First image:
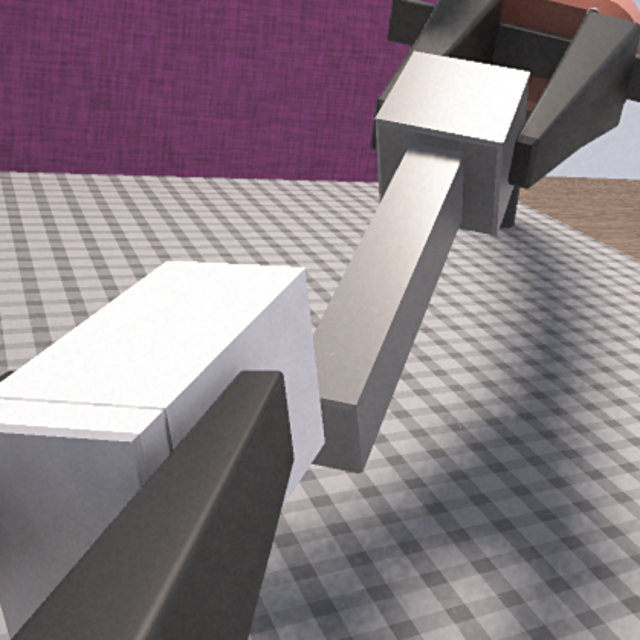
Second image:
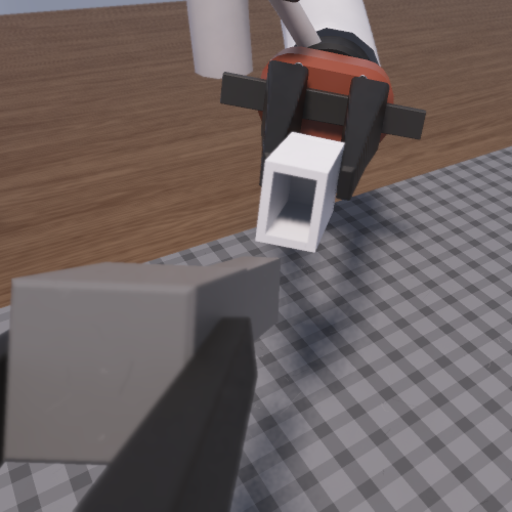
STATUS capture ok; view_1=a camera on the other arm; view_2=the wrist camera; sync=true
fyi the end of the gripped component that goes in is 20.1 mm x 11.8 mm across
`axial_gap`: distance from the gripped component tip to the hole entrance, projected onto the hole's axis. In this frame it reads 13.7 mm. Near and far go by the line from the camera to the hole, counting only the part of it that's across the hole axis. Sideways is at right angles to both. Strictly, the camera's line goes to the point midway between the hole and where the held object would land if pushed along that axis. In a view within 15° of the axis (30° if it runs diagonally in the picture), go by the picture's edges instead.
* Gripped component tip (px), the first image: [323, 437]
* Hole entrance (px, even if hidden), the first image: [248, 354]
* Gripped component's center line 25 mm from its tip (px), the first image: [374, 323]
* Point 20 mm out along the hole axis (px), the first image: [305, 292]
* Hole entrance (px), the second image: [290, 207]
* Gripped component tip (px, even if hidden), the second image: [261, 288]
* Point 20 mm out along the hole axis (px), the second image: [275, 232]
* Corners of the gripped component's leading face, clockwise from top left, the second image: [246, 258], [278, 259], [276, 318], [243, 317]
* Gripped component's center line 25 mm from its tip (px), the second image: [237, 301]
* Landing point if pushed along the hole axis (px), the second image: [272, 269]
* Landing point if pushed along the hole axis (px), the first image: [288, 490]

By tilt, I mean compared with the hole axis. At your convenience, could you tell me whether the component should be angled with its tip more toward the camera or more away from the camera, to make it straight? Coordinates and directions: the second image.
Toward

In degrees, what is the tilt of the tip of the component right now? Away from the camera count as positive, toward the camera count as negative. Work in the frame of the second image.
+19°

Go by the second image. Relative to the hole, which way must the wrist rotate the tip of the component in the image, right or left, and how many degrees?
Left, 9 degrees

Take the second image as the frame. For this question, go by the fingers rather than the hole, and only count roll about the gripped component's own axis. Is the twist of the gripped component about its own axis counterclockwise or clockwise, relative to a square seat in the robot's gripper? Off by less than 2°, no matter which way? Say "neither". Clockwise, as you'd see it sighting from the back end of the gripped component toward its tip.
Clockwise

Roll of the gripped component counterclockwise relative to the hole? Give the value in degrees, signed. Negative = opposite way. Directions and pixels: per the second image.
+9

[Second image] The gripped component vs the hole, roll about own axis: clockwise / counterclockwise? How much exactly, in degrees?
9° counterclockwise

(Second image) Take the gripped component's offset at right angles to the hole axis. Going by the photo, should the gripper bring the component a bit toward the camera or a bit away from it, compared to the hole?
A bit toward the camera, 23.1 mm.

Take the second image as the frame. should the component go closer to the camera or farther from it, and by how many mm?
closer to the camera, 23.1 mm
